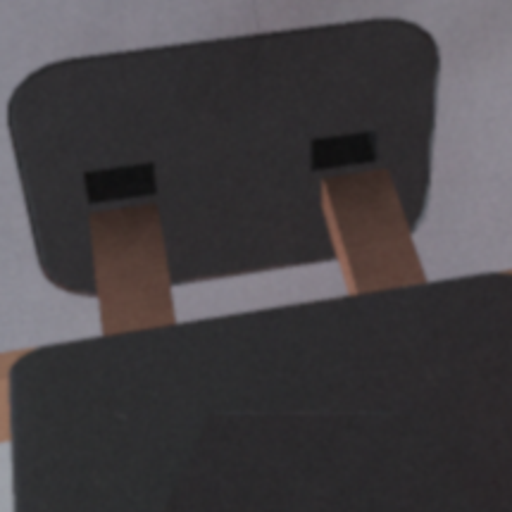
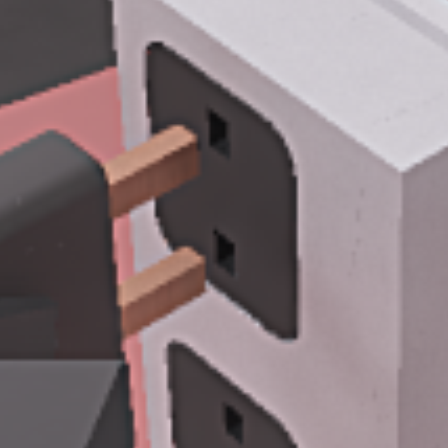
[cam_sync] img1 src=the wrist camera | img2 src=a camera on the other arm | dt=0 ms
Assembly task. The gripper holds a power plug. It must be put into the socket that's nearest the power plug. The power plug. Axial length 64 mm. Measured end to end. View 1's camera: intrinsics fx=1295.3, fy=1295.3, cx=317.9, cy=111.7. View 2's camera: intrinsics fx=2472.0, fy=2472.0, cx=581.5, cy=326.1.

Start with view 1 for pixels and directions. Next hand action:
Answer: It's lined up and straight, so slide it straight in.
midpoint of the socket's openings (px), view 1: x=234, y=166
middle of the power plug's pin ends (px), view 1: x=240, y=201
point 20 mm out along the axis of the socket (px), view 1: x=270, y=327
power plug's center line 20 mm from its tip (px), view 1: x=279, y=370
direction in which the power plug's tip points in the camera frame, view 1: [-0.21, -0.66, 0.72]
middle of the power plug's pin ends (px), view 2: x=195, y=209
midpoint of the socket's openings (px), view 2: x=222, y=195
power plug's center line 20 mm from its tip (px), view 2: x=78, y=273
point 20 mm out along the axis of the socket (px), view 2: x=106, y=258
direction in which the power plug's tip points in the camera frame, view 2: [0.70, -0.46, 0.55]
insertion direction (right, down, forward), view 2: [0.70, -0.46, 0.55]
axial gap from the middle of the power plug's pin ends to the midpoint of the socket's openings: 5 mm
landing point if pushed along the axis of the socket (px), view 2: x=221, y=194
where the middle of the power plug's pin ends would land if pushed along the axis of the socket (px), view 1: x=233, y=167
